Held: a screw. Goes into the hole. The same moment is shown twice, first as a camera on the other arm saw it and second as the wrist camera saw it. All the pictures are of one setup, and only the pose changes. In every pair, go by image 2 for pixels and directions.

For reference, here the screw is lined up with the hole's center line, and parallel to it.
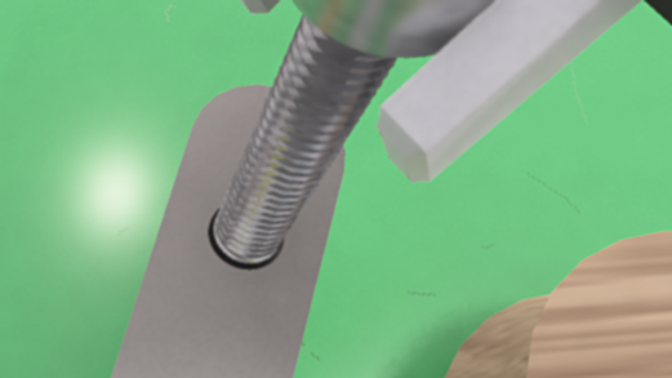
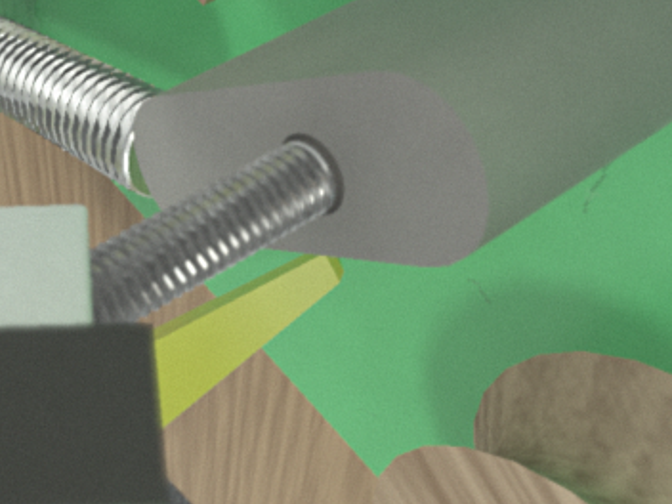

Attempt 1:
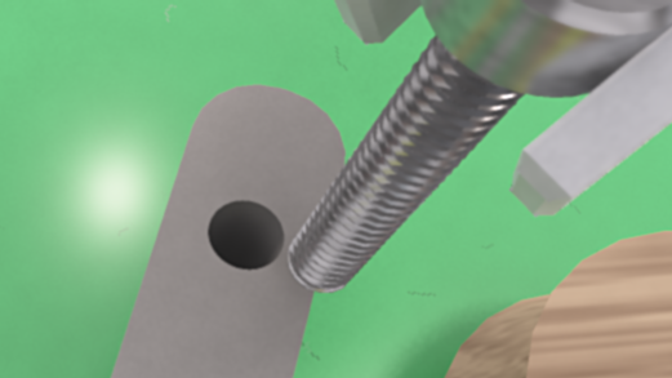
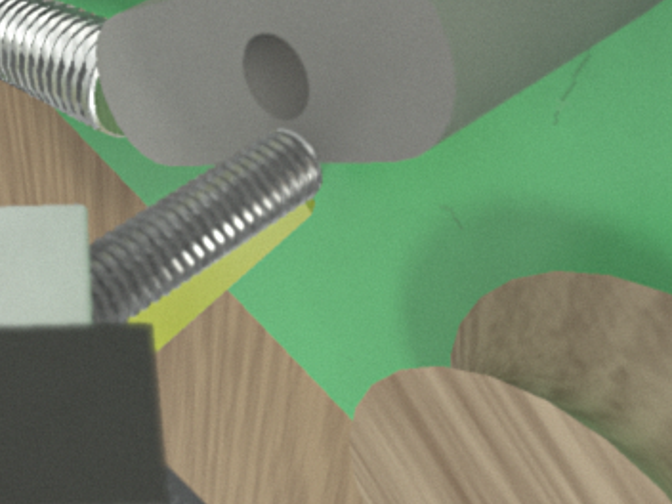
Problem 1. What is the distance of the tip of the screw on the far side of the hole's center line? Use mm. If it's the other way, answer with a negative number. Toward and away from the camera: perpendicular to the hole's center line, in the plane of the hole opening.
4.1
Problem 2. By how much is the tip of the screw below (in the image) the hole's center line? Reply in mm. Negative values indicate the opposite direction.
10.2

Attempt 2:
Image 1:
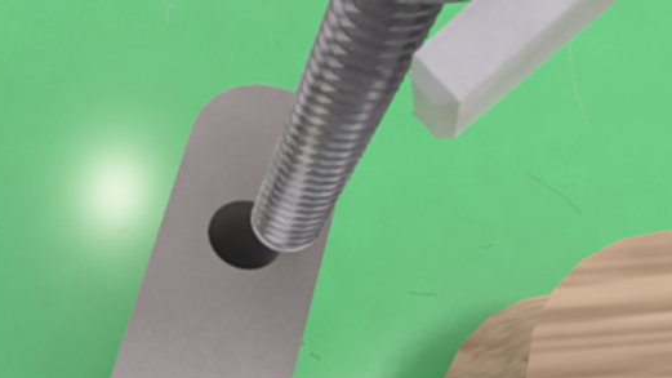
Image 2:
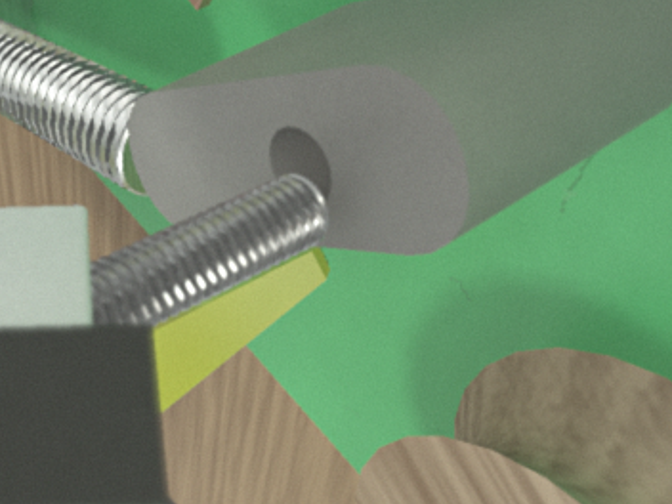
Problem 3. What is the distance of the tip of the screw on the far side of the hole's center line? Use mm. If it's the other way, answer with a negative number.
-0.2
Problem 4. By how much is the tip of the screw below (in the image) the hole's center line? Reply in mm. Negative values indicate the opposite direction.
4.8
